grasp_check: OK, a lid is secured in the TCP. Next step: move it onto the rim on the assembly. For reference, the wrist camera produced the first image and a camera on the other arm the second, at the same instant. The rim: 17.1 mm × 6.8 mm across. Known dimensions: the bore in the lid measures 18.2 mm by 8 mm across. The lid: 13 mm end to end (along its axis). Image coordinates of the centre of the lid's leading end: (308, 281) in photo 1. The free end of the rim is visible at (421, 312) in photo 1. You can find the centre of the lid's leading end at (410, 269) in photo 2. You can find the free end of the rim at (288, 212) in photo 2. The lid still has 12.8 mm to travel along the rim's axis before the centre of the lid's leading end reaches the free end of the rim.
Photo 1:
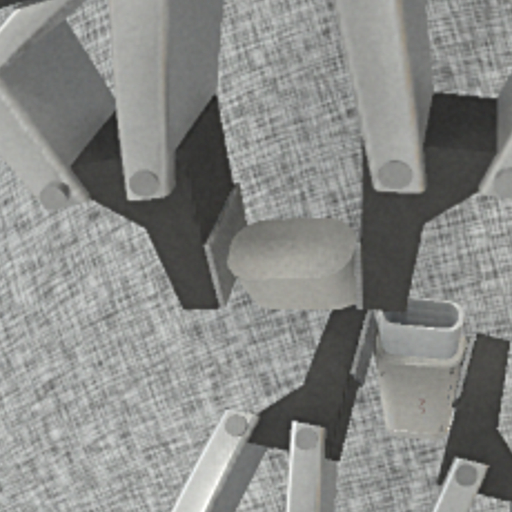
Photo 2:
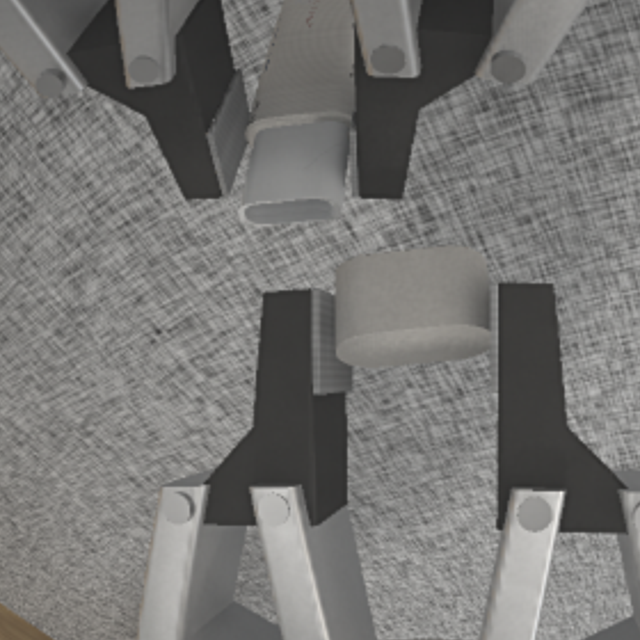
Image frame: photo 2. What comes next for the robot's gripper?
Tilt the lid's rear end 6 deg to the left, pivoting on its leading end. Shift the lid 19.6 mm to the left and 6.4 mm away from the viewer. Then push it straight on.
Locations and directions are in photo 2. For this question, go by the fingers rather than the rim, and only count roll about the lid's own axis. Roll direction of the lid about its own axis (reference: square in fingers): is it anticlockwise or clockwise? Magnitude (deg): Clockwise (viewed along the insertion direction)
3 deg clockwise
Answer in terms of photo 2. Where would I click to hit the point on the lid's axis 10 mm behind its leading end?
(414, 329)
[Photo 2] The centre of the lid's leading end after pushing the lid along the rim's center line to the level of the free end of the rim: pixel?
(415, 201)
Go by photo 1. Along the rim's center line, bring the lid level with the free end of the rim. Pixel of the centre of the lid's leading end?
(317, 309)
